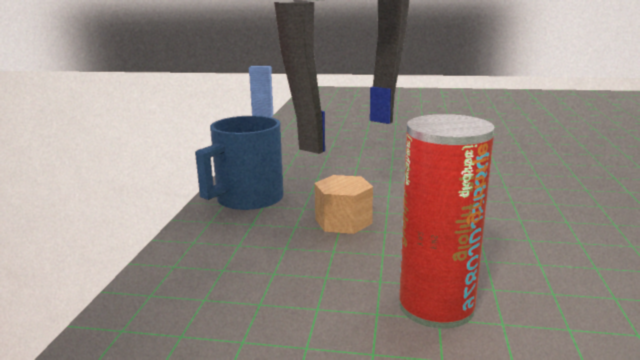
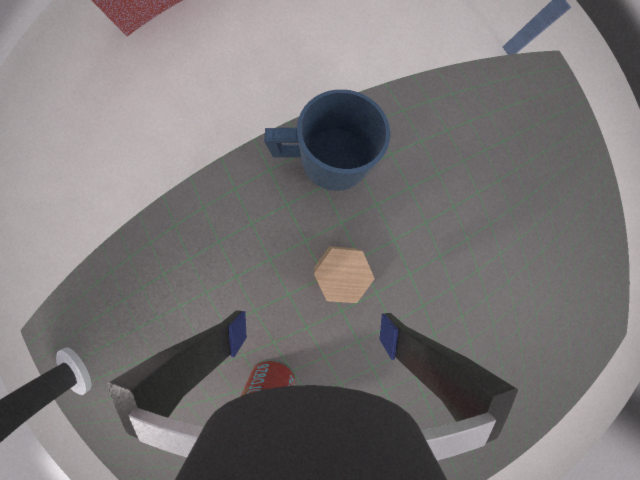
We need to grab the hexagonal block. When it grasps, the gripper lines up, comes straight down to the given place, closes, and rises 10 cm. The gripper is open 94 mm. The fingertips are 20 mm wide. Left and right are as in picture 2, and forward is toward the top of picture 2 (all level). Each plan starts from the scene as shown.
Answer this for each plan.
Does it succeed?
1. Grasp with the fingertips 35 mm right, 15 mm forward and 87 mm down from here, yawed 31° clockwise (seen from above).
Yes.
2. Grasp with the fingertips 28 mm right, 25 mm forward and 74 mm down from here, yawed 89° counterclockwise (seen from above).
Yes.
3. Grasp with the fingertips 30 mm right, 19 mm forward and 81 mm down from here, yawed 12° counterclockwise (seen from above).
Yes.
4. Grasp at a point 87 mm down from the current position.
No.
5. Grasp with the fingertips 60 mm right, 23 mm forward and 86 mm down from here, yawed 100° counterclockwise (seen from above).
No.
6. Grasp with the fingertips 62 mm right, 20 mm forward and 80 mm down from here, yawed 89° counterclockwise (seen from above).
No.
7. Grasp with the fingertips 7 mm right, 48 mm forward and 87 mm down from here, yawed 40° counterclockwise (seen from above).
No.
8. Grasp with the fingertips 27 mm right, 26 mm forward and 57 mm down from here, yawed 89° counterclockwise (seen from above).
No.
